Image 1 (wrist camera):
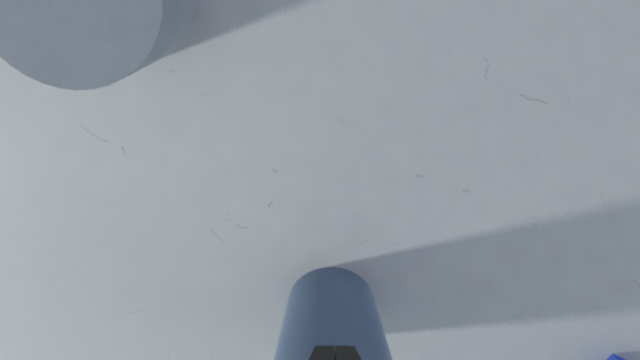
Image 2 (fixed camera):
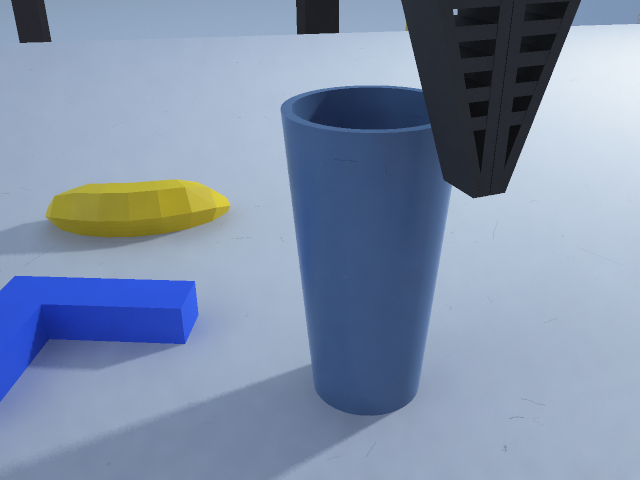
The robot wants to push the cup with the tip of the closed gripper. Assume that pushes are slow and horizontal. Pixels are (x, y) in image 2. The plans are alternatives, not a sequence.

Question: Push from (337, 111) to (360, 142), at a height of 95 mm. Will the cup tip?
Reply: Yes.

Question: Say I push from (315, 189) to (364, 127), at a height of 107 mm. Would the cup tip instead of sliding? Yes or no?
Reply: Yes
